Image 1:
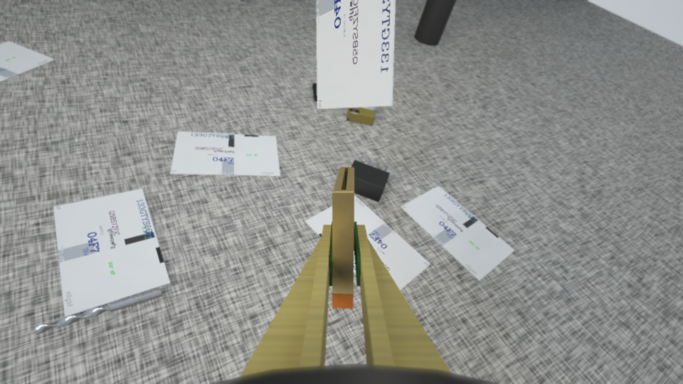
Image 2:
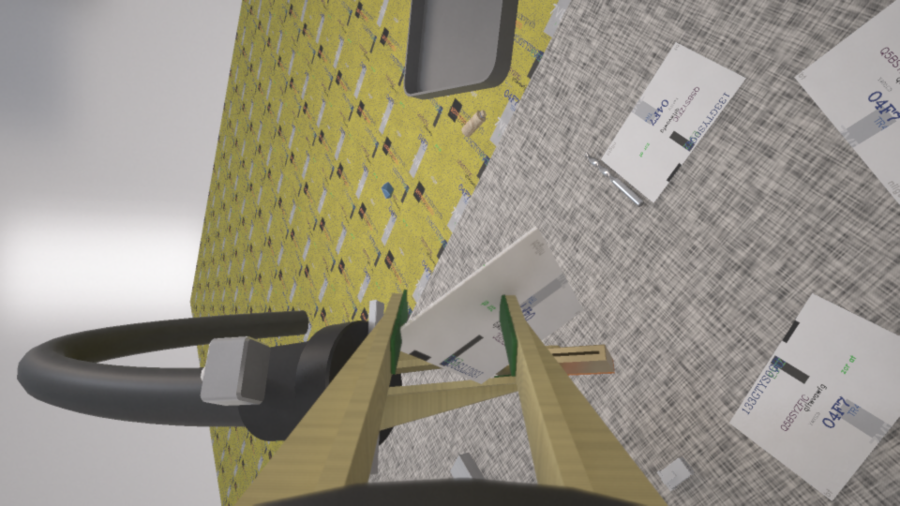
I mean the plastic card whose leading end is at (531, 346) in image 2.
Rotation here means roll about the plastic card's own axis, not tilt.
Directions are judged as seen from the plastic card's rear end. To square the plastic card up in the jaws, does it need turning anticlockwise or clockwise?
clockwise
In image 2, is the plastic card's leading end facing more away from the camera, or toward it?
away
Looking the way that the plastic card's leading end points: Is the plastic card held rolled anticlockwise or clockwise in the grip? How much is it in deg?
anticlockwise, 32.0°
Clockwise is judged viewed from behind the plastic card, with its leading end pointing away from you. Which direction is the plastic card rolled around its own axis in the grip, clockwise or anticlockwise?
anticlockwise
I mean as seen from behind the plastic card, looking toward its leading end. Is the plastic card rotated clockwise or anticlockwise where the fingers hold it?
anticlockwise
